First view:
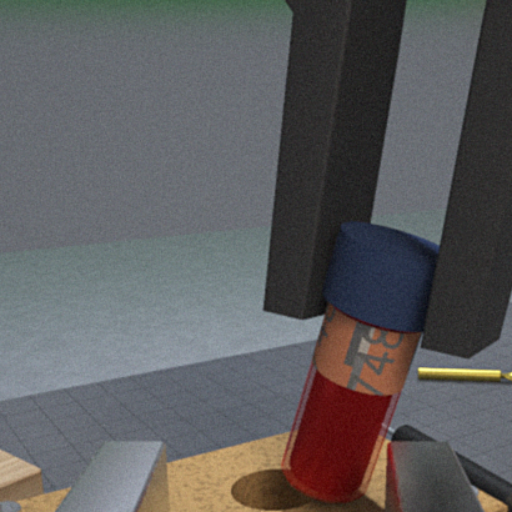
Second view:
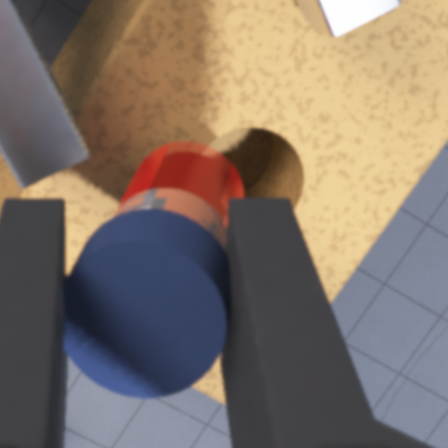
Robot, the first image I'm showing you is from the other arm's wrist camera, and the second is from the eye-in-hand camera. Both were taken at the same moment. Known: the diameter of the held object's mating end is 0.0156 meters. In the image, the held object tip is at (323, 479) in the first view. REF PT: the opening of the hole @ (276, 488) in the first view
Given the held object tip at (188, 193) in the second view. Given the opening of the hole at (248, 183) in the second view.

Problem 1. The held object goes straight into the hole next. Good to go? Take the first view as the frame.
No. Tilt the held object's tail end 16 deg left and 6 deg away from the camera, pivoting on its tip. Move the held object 8.4 mm left and 4.1 mm away from the camera. Then guide it straight in.
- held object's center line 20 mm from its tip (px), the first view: (355, 378)
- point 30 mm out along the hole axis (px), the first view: (271, 328)
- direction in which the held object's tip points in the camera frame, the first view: [-0.26, 0.89, 0.37]
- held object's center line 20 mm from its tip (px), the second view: (168, 244)
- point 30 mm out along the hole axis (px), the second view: (302, 253)
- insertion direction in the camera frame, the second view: [-0.12, -0.36, 0.93]
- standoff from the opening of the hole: 3.8 mm
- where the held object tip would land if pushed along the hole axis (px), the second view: (183, 185)
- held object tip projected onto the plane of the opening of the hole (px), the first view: (323, 498)
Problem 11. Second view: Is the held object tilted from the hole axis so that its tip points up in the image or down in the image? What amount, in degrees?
2 deg up
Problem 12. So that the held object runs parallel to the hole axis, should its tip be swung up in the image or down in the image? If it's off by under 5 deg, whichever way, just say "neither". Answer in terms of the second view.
neither
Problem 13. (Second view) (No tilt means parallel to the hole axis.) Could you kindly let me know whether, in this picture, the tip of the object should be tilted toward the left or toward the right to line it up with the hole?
The tip should be tilted toward the left.
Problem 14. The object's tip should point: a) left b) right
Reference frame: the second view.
a
